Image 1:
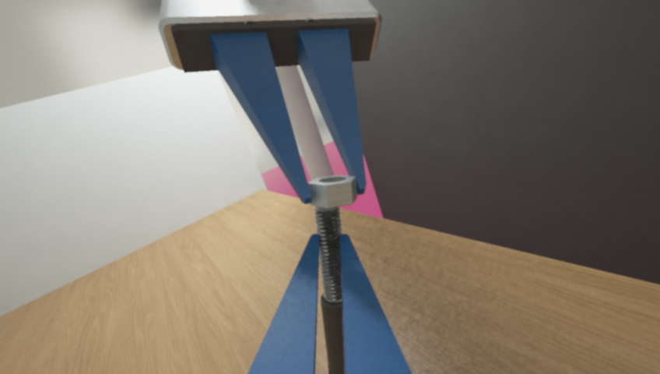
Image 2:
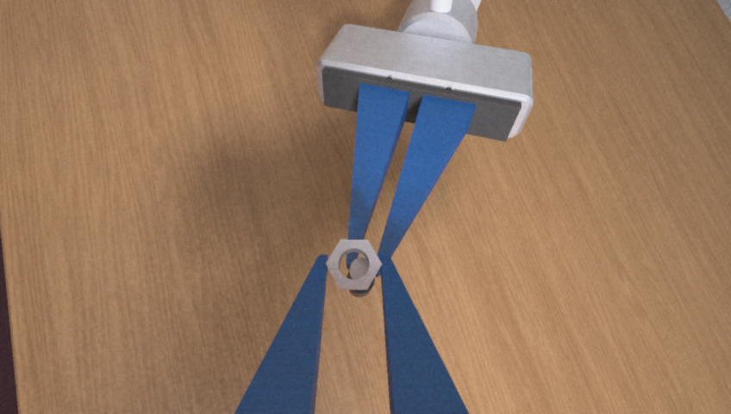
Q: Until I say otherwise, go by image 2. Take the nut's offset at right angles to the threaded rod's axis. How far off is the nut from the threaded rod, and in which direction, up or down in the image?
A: 1 mm up
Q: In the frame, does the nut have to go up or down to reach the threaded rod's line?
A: It has to go down in the frame.
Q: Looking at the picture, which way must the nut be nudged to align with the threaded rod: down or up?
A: Down
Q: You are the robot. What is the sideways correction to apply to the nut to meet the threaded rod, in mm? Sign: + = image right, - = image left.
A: +3 mm
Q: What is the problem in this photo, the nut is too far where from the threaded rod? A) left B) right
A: A
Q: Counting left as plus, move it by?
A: -3 mm
